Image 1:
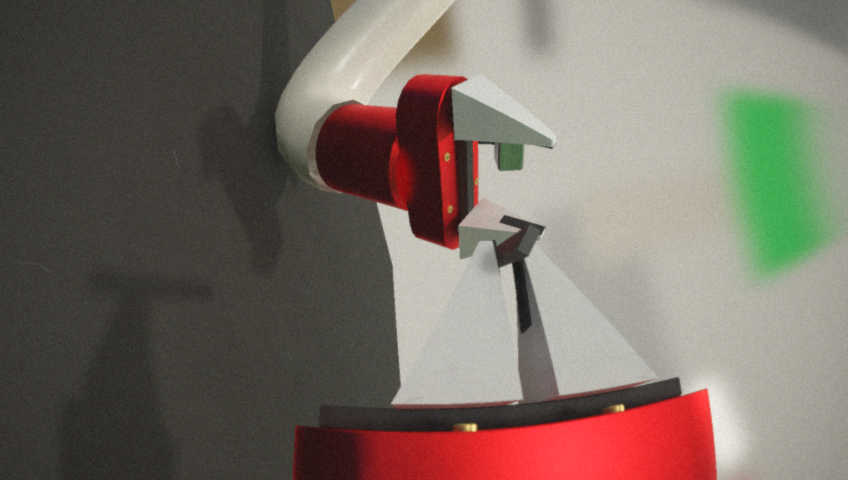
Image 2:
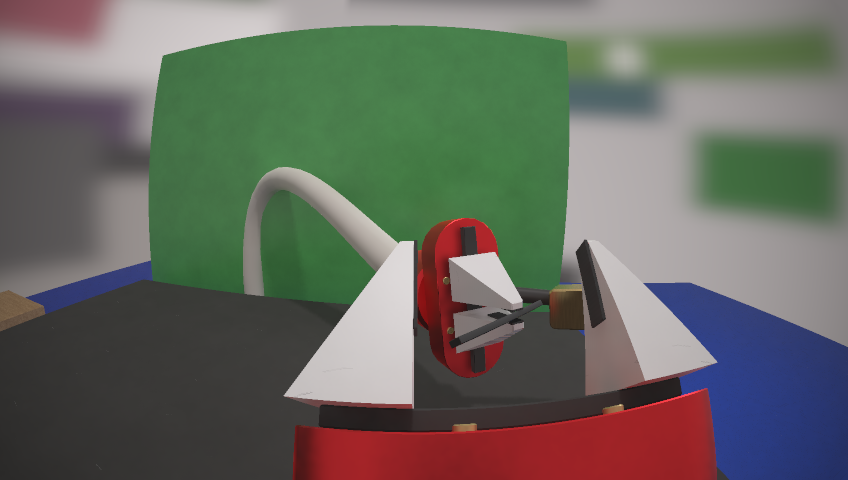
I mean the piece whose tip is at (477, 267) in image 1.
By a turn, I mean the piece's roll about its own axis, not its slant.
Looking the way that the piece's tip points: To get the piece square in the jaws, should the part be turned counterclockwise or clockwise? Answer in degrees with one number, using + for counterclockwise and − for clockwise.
29
